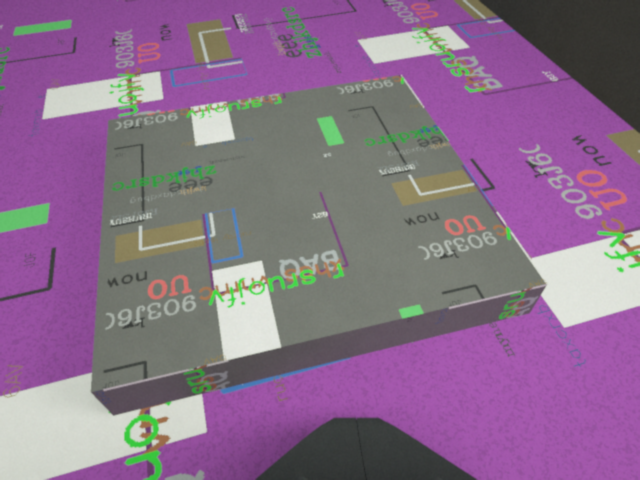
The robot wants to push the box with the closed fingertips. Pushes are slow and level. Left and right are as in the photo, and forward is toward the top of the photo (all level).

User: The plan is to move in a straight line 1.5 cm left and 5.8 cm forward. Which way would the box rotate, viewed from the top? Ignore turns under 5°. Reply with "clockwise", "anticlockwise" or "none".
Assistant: none

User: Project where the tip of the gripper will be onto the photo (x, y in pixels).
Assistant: [316, 288]

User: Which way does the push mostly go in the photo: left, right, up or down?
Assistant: up

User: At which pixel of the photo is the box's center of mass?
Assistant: [292, 204]

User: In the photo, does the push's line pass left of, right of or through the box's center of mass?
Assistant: Through it

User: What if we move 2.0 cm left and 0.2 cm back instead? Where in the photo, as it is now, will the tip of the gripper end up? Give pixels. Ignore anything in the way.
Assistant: [299, 426]
